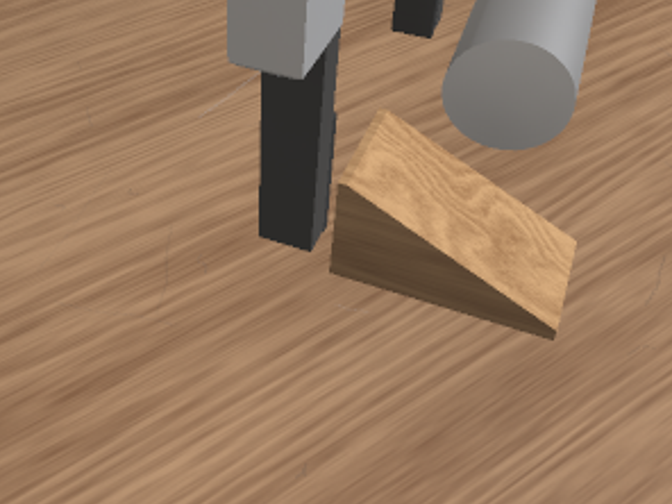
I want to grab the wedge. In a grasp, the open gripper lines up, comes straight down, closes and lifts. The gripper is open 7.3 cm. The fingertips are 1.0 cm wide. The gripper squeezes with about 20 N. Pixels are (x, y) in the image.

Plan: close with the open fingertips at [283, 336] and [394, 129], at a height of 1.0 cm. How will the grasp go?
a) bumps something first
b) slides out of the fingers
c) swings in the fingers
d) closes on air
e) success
e
